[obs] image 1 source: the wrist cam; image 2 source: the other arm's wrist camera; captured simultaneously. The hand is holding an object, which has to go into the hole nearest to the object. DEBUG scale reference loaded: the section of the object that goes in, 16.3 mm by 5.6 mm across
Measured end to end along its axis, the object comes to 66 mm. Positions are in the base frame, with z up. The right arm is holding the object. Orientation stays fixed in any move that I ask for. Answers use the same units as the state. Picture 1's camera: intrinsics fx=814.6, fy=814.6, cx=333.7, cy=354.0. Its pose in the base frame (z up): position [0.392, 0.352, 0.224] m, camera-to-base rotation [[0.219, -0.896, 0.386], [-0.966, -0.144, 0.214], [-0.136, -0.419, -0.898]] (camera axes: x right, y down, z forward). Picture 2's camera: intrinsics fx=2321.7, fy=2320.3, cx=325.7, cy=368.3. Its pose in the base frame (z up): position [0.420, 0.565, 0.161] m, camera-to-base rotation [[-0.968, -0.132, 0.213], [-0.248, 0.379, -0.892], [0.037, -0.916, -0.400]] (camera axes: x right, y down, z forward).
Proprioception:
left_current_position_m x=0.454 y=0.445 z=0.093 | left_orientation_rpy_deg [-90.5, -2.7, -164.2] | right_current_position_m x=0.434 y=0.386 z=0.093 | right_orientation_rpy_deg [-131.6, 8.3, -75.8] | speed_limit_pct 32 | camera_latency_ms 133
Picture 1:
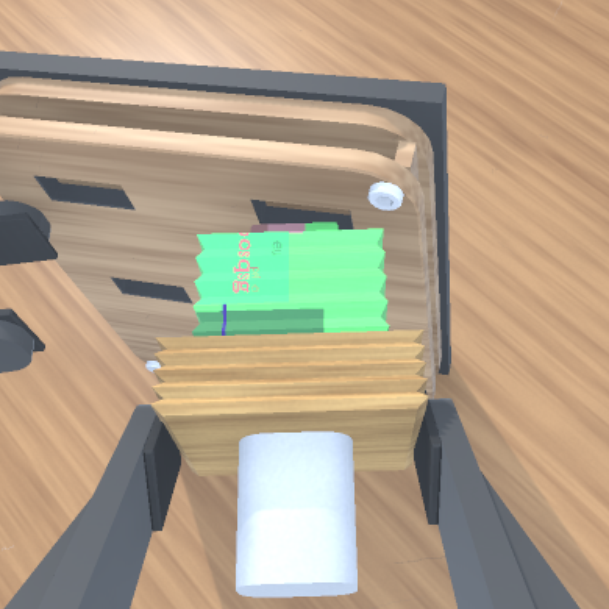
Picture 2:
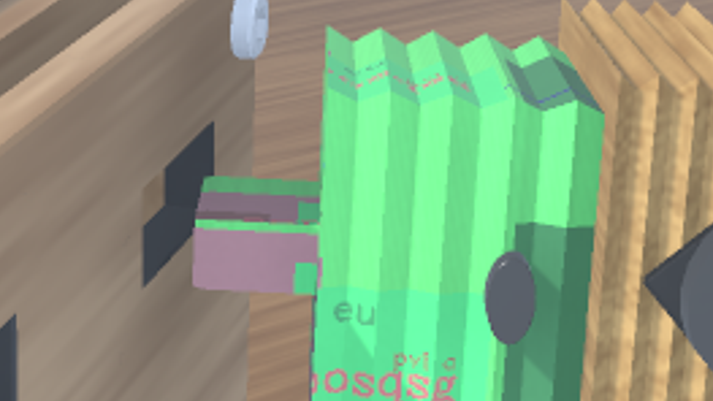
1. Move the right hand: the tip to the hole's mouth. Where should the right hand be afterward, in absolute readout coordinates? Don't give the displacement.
x=0.436 y=0.385 z=0.095
